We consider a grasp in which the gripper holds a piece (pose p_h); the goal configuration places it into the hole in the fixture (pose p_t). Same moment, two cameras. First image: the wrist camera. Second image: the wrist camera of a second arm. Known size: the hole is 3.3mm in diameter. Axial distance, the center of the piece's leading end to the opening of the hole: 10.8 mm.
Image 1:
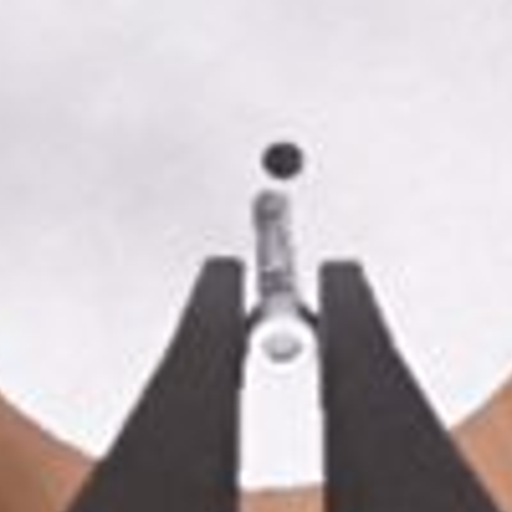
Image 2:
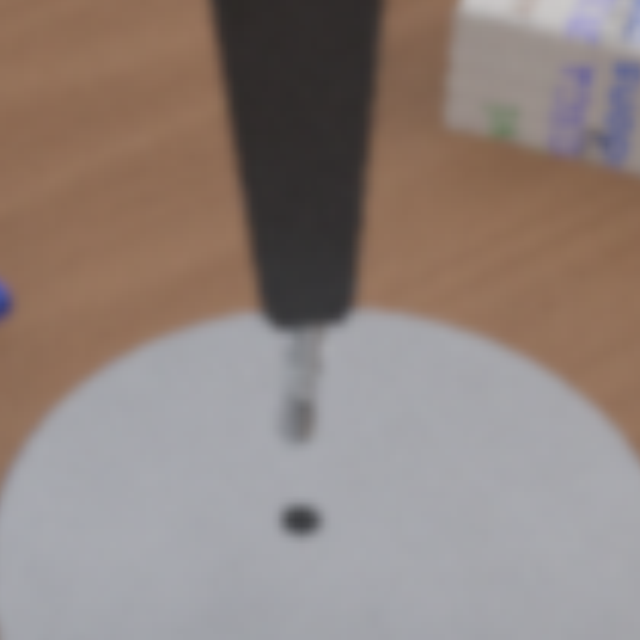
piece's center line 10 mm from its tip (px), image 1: (276, 272)
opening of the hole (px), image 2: (300, 520)
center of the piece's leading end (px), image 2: (295, 433)
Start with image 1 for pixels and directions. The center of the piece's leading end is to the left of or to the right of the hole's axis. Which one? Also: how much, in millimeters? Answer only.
1 mm left
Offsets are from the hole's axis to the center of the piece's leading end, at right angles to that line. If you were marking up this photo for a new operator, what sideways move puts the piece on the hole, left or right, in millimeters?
Right, 1 mm
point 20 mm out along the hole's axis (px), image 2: (309, 329)
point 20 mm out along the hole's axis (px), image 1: (290, 271)
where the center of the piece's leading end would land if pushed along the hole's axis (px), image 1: (268, 149)
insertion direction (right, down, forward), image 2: [-0.04, 0.73, 0.68]
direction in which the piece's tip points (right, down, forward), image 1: [-0.06, -0.48, 0.88]
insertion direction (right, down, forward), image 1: [-0.04, -0.43, 0.90]
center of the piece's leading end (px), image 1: (271, 206)
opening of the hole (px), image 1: (283, 160)
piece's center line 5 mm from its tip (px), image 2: (301, 383)
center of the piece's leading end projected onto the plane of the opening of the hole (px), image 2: (291, 532)
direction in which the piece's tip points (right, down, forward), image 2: [-0.09, 0.74, 0.66]
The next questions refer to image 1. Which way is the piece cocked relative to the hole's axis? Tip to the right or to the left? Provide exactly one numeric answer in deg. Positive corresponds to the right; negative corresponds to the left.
-0.7
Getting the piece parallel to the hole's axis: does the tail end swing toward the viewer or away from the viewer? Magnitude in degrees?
3.0° toward
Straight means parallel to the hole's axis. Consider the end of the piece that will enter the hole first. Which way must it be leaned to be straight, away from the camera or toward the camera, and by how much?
Away from the camera, 3.0°
